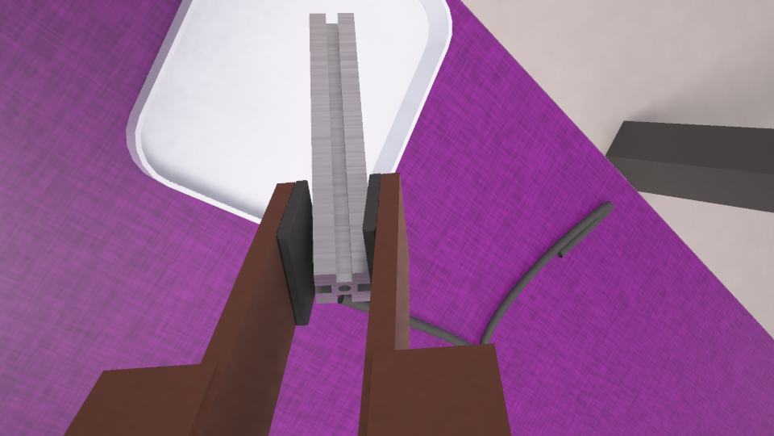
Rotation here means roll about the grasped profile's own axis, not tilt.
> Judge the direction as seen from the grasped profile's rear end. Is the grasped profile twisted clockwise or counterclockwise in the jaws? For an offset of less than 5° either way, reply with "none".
clockwise

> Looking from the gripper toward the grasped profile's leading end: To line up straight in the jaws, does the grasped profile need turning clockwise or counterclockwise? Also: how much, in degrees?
counterclockwise, 9.1°

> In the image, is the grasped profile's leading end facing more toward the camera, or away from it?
away

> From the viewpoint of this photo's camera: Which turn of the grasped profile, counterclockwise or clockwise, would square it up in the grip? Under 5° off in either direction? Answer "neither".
counterclockwise
